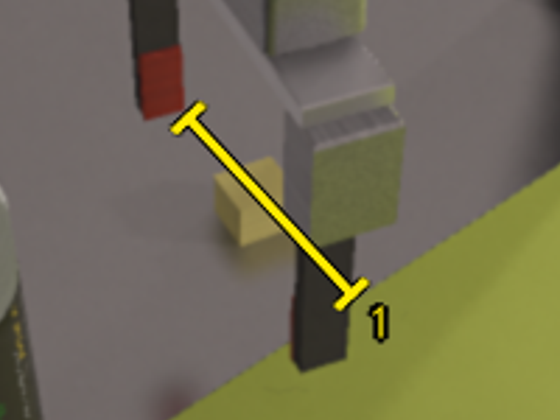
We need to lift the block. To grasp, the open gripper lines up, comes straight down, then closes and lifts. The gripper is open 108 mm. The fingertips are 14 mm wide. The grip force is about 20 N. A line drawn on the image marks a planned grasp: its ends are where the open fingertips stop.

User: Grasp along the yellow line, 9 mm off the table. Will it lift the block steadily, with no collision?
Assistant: Yes
